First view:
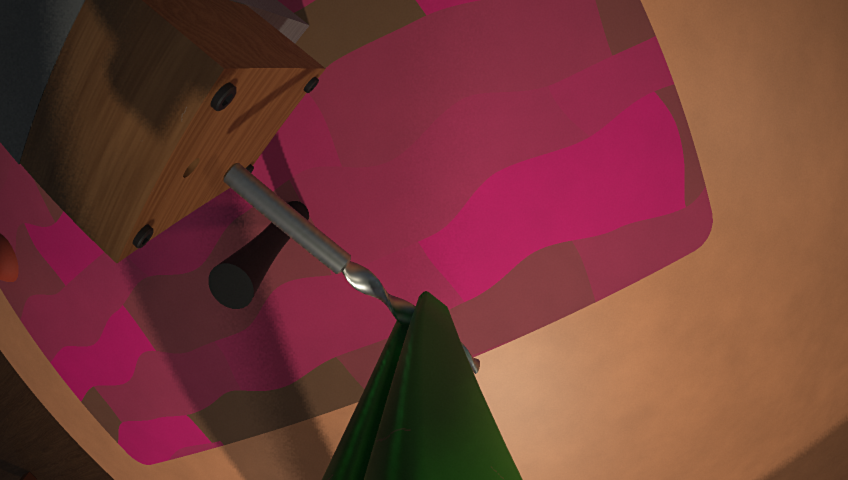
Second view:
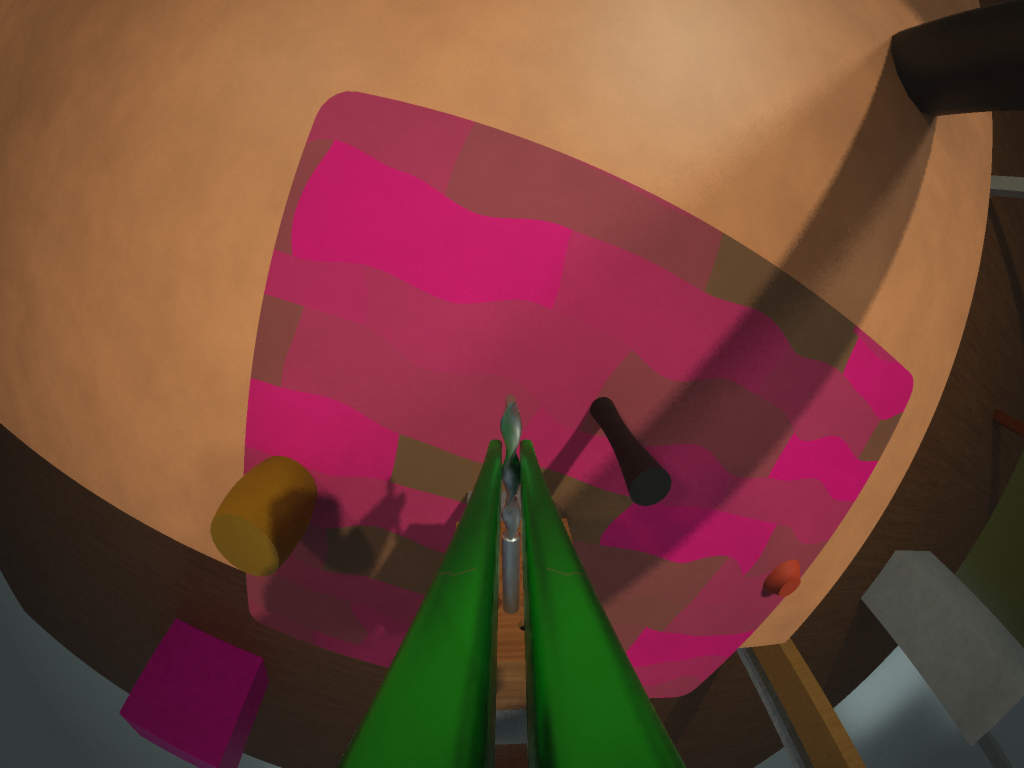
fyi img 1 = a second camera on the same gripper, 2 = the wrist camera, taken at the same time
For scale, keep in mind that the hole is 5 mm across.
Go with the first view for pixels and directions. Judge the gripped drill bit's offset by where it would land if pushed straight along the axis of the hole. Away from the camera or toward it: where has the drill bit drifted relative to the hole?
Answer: Toward it
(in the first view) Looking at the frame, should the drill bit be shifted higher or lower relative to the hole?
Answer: Lower
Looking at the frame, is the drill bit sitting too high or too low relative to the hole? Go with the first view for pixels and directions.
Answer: Too high
